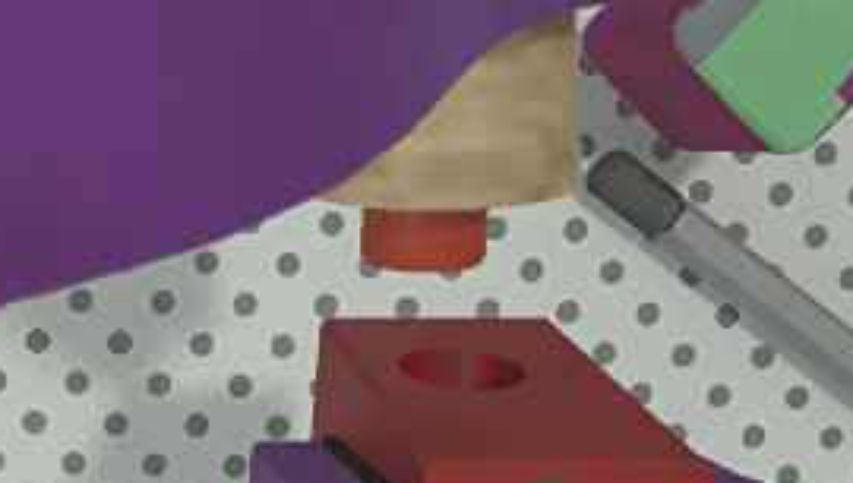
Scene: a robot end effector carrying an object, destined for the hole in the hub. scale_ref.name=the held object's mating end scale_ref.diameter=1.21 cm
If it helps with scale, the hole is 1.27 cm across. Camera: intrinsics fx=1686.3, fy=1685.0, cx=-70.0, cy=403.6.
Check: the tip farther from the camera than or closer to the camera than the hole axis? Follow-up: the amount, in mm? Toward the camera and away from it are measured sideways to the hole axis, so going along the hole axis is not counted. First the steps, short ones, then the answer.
Tip at (422, 259), hole at (461, 368)
Gap along the axis ≈ 11.9 mm
Pushed straight in, it lands at (410, 371)
Its miss has a component of 7.3 px closer to the camera
Scale that way ≈ 3.22 px/mm
Offset = 7.3 / 3.22 = 2.3 mm
Final answer: Closer, 2.3 mm
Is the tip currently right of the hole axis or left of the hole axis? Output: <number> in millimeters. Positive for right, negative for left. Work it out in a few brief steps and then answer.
Tip at (422, 259), hole at (461, 368)
Gap along the axis ≈ 11.9 mm
Pushed straight in, it lands at (410, 371)
Its miss has a component of 50.7 px left
Scale that way ≈ 10.21 px/mm
Offset = 50.7 / 10.21 = 5.0 mm
Final answer: -5.0
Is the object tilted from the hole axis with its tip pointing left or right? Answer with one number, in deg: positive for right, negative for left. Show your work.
Tip at (422, 259)
10 mm back along its center line: (426, 159)
If it were straight, that would be at (432, 160)
The difference has a component of 6.0 px left
At about 10.66 px/mm, that's 6.0 / 10.66 = 0.6 mm
Its back end leans asin(0.6 / 10) = 3° that way, so its tip points right
Final answer: 3
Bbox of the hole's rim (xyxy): [398, 348, 526, 390]
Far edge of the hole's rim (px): (462, 349)
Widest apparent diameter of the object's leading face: 119 px
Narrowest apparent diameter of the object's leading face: 27 px
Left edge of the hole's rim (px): (397, 362)
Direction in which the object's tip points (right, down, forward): [0.05, 0.95, 0.31]
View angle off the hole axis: 71°
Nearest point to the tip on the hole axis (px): (474, 257)
